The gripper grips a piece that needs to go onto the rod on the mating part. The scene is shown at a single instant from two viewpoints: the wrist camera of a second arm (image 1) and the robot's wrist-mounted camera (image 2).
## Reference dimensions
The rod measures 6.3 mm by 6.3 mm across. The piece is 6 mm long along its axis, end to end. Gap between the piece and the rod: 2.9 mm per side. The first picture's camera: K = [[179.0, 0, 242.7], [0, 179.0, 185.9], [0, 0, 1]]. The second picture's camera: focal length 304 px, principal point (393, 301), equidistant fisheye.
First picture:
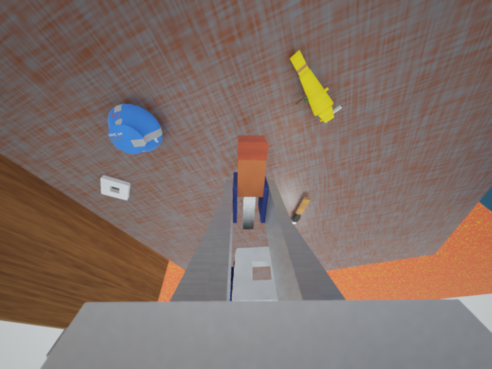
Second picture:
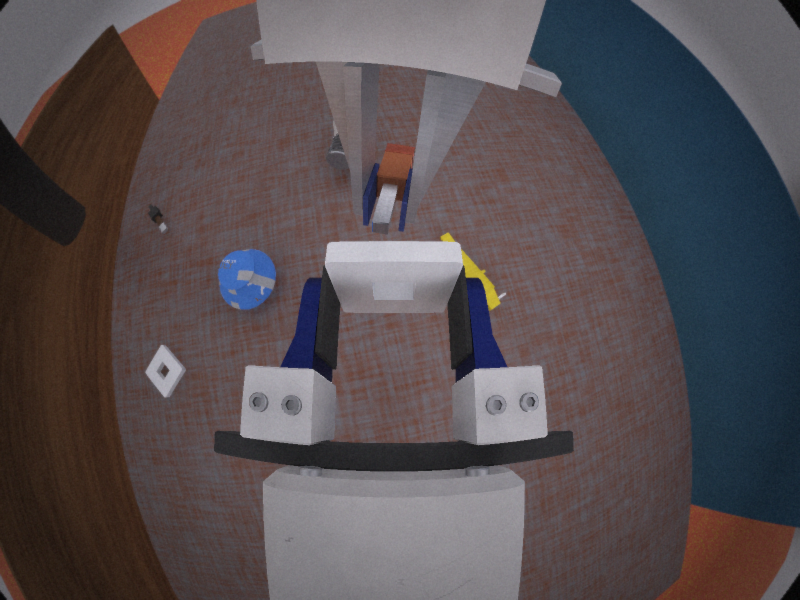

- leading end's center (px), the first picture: (260, 270)
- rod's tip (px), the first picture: (247, 226)
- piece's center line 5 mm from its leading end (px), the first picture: (261, 274)
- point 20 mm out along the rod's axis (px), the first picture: (246, 249)
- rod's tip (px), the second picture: (379, 228)
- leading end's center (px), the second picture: (393, 272)
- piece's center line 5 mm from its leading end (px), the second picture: (393, 288)
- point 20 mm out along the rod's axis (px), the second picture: (368, 270)
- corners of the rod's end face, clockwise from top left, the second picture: (373, 222), (387, 225), (386, 234), (372, 232)
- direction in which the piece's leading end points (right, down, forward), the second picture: [0.00, -0.92, 0.39]
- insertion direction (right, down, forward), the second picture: [0.16, -0.85, 0.50]
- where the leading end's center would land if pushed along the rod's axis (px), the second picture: (406, 212)
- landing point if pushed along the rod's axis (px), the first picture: (264, 239)
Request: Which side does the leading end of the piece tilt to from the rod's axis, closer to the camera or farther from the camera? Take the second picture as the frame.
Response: closer
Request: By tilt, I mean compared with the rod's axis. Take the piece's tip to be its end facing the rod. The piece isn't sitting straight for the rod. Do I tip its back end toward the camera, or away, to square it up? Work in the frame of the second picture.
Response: Toward
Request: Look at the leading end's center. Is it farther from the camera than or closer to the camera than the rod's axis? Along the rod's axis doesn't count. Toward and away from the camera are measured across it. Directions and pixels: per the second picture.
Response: closer
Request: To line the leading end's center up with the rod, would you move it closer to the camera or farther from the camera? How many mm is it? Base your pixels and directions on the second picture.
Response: farther, 11.1 mm
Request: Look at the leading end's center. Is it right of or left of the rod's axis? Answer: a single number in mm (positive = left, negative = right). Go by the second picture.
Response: -7.9
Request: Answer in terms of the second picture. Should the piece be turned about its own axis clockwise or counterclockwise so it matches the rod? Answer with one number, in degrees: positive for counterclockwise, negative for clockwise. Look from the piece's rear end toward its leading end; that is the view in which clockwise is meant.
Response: -4
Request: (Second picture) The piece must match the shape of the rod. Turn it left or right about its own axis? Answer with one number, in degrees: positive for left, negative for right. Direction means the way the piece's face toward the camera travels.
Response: -4
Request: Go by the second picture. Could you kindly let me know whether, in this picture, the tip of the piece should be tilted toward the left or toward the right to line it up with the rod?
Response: The tip should be tilted toward the right.
